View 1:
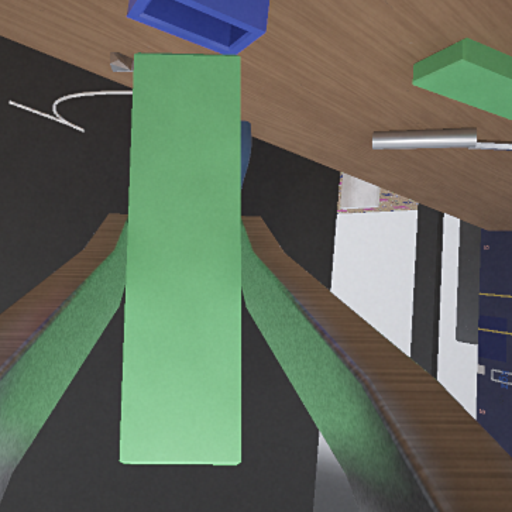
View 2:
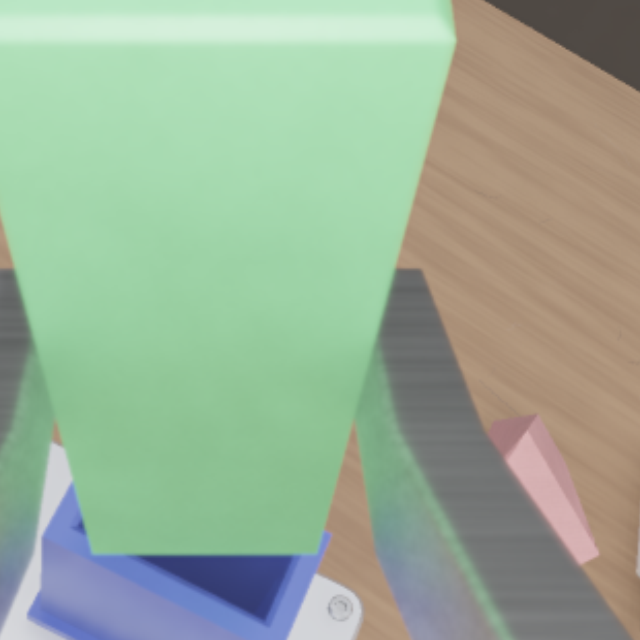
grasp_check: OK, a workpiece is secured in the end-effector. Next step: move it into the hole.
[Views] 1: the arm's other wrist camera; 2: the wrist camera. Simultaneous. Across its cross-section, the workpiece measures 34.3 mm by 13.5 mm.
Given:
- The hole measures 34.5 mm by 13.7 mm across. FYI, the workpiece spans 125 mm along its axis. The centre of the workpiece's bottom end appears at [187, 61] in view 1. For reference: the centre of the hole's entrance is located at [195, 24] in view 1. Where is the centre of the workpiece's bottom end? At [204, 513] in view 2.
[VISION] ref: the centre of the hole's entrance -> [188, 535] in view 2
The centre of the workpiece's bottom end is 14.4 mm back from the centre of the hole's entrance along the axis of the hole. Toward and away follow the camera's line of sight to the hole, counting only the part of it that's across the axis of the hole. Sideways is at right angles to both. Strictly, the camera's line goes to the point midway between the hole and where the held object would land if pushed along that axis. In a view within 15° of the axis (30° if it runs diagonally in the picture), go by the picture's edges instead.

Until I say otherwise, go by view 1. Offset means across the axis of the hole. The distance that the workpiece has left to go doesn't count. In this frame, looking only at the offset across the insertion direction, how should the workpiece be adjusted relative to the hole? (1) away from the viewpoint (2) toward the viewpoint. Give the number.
1

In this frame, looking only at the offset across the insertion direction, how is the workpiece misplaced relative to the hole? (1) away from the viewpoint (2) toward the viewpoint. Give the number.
2

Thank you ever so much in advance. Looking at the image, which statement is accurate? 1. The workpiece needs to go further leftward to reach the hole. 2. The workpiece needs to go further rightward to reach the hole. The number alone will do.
2

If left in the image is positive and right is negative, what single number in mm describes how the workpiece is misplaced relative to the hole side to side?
+1.0 mm

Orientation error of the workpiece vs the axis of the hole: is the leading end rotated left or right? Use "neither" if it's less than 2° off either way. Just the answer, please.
Left

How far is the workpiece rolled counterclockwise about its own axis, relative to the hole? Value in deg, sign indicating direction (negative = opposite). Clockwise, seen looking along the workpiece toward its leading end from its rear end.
25

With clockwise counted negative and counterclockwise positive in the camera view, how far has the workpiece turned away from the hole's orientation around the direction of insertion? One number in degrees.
+25°
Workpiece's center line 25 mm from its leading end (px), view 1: [186, 132]
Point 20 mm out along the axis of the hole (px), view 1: [187, 78]
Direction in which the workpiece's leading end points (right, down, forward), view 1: [0.01, -0.99, 0.15]
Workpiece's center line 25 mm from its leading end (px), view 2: [204, 456]
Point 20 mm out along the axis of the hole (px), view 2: [202, 497]
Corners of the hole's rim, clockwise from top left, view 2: [115, 454], [298, 545], [266, 619], [77, 524]
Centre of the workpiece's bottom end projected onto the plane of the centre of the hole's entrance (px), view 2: [194, 539]
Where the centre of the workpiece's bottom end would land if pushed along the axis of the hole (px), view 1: [192, 23]
